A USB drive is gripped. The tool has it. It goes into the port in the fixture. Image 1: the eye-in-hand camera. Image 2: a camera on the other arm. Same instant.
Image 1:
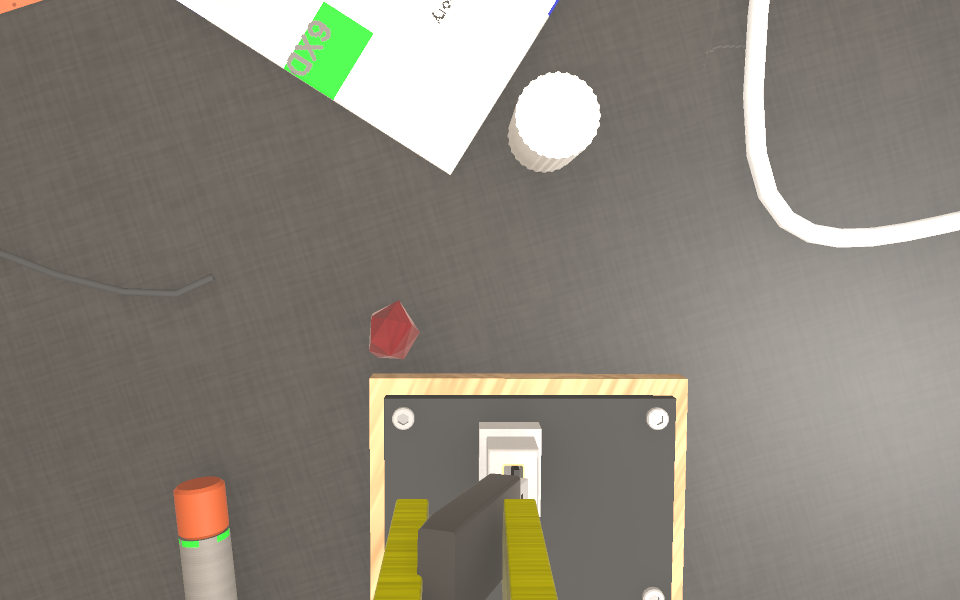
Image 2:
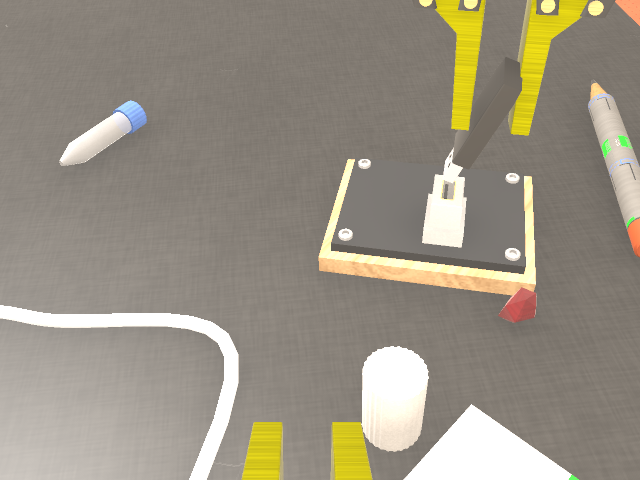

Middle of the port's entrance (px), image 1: (513, 489)
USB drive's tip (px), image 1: (519, 502)
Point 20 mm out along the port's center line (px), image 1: (518, 519)
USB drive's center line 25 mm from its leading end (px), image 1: (485, 533)
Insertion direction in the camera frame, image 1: [-0.02, -0.07, 1.00]
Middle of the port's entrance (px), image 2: (448, 189)
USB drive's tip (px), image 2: (448, 172)
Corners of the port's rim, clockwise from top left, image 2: (443, 180), (455, 181), (453, 199), (441, 198)
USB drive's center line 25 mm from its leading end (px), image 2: (477, 128)
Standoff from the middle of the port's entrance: 0.93 cm
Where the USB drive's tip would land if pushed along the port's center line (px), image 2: (446, 189)
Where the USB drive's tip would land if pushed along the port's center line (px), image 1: (516, 489)
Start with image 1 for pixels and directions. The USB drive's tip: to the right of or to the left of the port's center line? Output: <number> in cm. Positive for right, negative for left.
0.08
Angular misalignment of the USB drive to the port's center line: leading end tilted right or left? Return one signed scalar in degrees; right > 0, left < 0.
19
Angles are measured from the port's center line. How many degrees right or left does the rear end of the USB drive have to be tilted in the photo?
19° right.
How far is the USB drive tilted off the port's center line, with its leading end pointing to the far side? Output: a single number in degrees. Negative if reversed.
9
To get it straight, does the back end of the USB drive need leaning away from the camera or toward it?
Away from the camera
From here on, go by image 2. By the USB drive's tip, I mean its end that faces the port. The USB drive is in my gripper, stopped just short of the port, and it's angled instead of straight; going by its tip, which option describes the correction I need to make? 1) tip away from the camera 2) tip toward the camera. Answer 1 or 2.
2
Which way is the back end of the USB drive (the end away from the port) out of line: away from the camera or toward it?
Toward it
